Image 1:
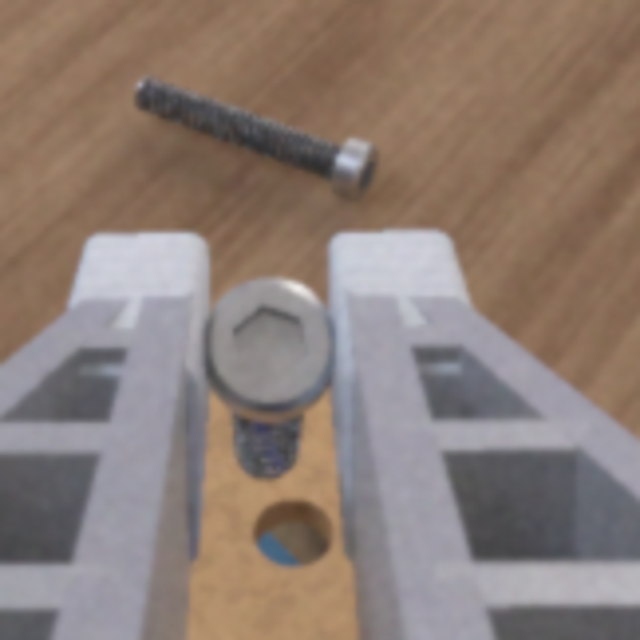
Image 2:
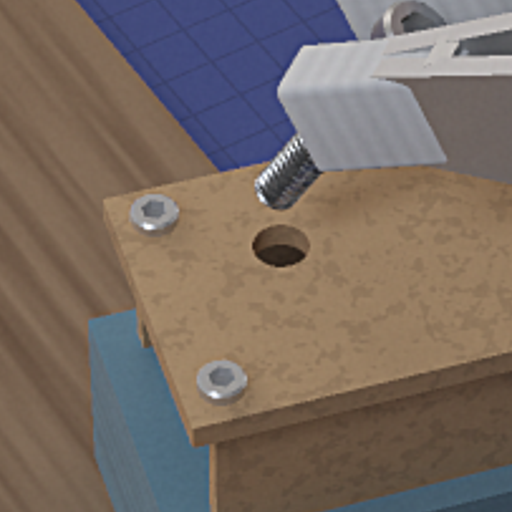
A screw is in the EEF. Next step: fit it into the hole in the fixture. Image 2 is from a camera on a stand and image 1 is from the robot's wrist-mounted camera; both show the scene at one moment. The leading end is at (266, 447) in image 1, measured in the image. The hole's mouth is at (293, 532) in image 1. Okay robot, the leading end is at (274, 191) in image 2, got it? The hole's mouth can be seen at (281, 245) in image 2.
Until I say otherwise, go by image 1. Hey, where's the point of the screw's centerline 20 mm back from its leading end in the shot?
(267, 402)
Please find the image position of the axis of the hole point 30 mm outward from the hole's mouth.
(294, 314)
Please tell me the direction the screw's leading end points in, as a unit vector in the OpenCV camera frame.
[0.01, 0.41, 0.91]
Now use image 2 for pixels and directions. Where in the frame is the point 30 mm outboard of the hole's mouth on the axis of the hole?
(281, 83)
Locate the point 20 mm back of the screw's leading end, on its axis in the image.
(344, 114)
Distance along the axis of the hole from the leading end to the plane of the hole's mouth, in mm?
12.7 mm
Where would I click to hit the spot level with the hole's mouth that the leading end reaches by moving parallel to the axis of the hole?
(274, 258)
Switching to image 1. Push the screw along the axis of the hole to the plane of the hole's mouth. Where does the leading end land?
(267, 533)
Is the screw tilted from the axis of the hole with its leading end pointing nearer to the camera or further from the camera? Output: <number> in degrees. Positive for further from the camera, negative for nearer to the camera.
+27.8
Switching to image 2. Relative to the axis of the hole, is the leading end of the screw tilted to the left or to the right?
left
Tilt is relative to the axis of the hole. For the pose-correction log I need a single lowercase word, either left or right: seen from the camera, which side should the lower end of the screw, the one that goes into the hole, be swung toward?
right
